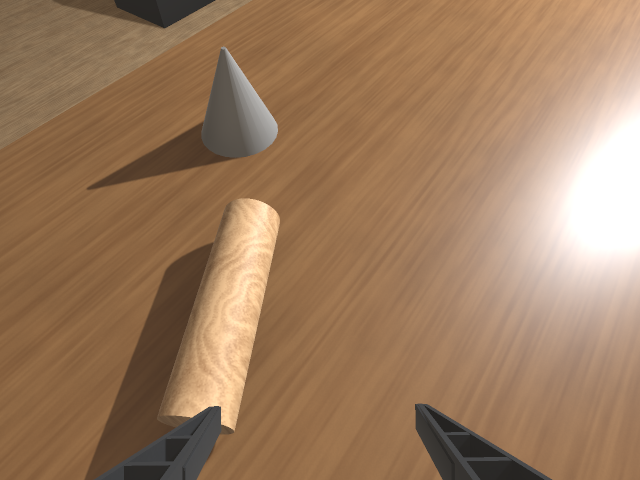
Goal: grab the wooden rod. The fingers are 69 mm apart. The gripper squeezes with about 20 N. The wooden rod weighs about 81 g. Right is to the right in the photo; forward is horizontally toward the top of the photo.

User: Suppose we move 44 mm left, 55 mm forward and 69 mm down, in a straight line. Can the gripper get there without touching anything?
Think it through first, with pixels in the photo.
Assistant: Path of the gripper's tip: [318, 417] to [241, 342]
Height above the table: 74 mm to 5 mm
After 51 mm, a finger hits the wooden rod at [194, 379].
Answer: No

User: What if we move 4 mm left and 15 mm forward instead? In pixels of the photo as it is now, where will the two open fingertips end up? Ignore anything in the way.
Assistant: [215, 377] and [398, 375]
